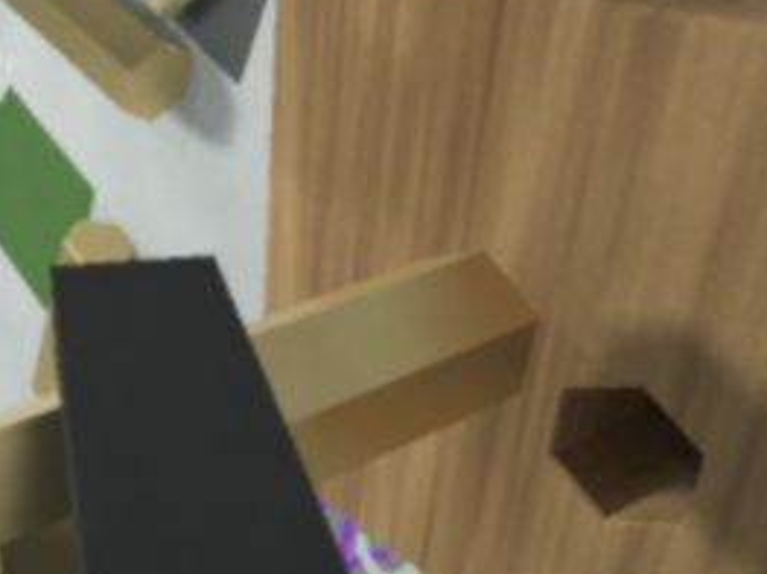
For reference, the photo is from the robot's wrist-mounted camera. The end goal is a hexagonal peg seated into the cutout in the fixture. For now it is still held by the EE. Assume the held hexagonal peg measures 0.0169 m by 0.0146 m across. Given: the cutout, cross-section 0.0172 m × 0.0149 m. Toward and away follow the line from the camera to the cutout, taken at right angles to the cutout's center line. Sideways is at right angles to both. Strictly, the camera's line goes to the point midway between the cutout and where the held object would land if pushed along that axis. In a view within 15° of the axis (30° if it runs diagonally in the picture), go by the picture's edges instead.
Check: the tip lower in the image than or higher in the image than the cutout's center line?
Higher
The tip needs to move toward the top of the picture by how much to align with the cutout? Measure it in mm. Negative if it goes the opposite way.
-18
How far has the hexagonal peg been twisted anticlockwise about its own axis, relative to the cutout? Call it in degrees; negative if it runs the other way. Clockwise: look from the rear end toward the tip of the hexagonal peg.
-2
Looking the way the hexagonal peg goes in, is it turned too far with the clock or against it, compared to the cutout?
With it
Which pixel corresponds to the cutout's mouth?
(621,456)
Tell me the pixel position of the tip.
(472,323)
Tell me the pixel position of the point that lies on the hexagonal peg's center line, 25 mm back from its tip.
(280,401)
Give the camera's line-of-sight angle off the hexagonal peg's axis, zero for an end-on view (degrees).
45 degrees
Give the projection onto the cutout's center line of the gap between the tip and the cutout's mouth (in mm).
11 mm
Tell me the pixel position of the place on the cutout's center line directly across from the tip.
(547,495)
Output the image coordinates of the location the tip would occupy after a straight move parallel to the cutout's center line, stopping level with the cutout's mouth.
(548,291)
